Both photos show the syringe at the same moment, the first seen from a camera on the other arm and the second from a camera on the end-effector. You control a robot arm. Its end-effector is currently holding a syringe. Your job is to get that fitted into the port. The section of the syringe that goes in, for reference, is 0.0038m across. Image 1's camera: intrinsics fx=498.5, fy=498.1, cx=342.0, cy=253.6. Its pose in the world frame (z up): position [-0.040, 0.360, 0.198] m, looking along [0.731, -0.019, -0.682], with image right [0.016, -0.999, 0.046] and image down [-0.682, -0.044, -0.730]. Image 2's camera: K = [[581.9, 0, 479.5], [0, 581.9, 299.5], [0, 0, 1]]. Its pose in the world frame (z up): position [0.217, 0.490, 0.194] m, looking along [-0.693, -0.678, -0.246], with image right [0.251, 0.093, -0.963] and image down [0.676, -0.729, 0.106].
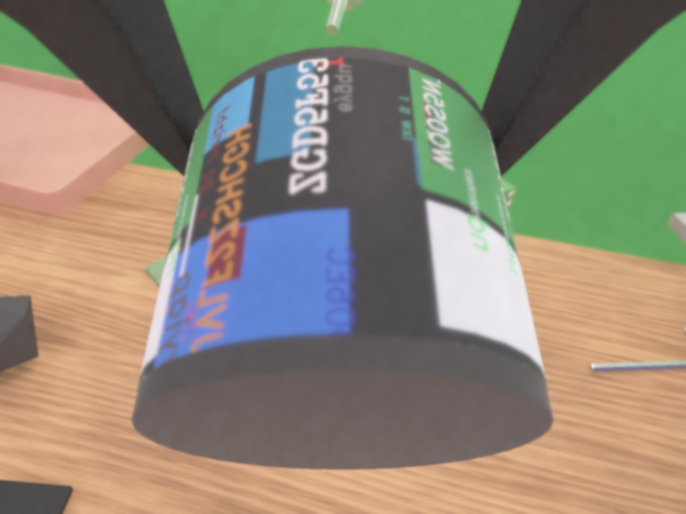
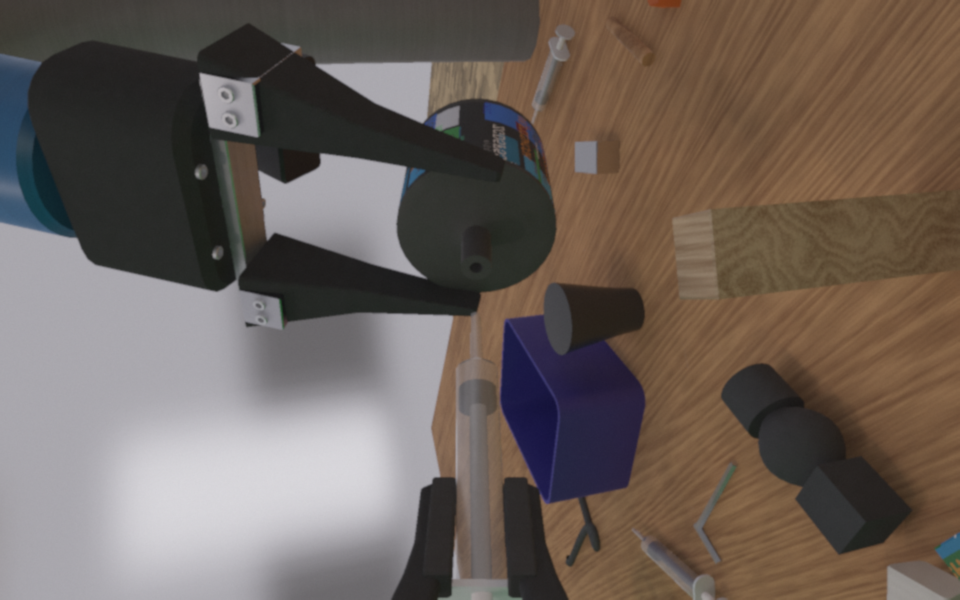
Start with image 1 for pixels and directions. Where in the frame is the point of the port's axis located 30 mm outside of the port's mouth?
(342, 25)

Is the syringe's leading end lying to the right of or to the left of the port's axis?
Left

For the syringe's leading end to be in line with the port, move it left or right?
Right

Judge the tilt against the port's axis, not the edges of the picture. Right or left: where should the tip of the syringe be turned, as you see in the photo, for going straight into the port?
right

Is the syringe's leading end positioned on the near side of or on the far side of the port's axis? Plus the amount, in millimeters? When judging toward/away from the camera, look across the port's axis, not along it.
Near side, 0.3 mm

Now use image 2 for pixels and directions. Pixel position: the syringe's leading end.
(475, 315)

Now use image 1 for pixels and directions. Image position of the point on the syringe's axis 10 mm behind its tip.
(338, 9)

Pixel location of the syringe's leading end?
(332, 30)

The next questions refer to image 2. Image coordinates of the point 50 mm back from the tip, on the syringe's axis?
(479, 468)

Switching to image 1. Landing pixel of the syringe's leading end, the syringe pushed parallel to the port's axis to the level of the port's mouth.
(330, 102)

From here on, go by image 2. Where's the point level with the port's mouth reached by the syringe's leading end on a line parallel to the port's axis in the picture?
(476, 261)

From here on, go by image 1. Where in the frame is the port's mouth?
(342, 103)

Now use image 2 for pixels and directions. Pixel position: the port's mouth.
(476, 267)

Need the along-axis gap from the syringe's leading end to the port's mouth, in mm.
27.3 mm

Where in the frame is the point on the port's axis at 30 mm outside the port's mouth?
(475, 327)
